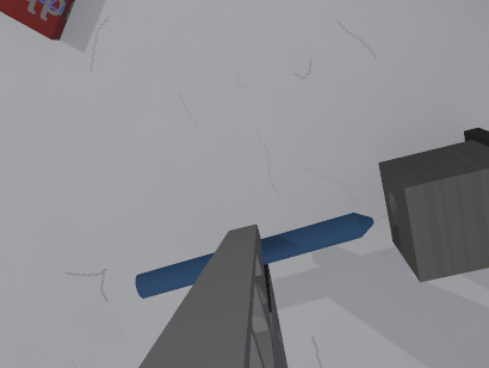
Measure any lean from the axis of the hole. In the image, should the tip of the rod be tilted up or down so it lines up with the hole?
down

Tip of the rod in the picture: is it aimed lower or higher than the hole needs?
higher

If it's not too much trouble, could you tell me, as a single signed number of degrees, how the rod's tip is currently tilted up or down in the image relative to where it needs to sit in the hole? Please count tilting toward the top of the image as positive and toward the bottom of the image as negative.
+3°

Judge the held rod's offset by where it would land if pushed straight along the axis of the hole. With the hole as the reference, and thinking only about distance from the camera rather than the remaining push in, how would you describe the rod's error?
Closer to the camera than the target

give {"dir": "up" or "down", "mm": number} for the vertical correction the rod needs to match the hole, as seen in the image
{"dir": "up", "mm": 2.5}

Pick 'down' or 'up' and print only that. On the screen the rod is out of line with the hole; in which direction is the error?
down

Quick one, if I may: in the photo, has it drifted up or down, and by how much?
Down, 2.5 mm
